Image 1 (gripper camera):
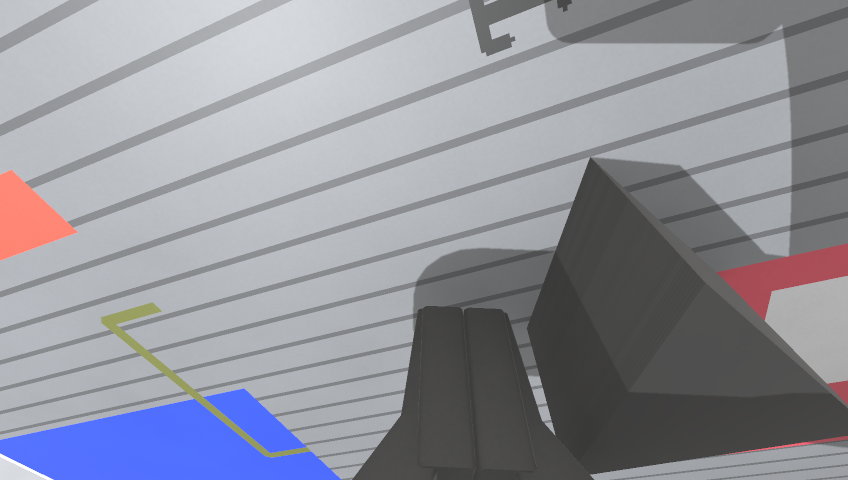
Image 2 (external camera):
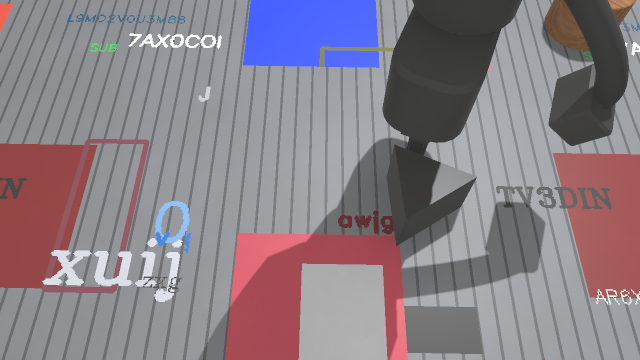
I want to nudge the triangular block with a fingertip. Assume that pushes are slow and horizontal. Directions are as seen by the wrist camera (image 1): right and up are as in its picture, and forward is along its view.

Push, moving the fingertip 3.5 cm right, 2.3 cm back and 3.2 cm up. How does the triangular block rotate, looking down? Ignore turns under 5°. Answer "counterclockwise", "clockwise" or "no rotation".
clockwise

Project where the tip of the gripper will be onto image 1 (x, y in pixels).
(665, 180)

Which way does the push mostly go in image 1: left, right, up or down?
right

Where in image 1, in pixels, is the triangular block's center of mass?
(647, 322)

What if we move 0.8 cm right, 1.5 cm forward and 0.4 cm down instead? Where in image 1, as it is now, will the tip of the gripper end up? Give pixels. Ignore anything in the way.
(482, 324)

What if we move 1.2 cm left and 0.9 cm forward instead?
(413, 315)

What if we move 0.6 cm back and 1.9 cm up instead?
(463, 246)

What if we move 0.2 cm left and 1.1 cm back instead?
(455, 335)
